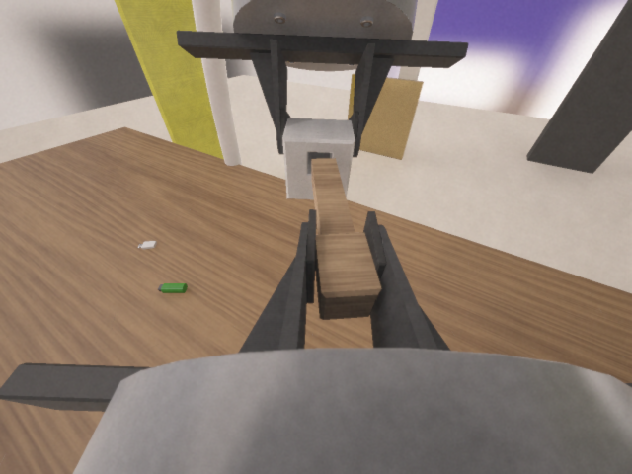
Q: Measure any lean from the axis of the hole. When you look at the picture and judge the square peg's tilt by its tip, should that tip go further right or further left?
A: The tip should go further right.
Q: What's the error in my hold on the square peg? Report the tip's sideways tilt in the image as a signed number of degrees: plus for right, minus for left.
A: -6°
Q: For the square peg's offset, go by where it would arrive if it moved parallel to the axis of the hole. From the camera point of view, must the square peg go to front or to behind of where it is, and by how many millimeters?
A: To behind, 1.4 mm
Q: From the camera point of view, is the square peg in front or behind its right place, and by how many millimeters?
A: In front, 1.4 mm
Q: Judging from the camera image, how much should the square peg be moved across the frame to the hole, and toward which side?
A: 1.8 mm toward the left
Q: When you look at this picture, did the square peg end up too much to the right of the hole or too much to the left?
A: right
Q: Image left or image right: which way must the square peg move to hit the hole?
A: Image left
